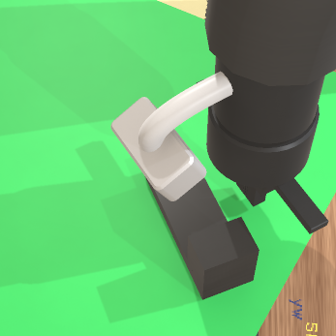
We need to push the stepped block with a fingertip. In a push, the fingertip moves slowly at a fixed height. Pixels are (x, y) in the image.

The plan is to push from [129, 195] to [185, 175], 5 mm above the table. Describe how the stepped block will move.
It slides, and turns clockwise by about 30° (seen from above).

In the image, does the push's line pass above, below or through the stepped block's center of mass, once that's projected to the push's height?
Above it
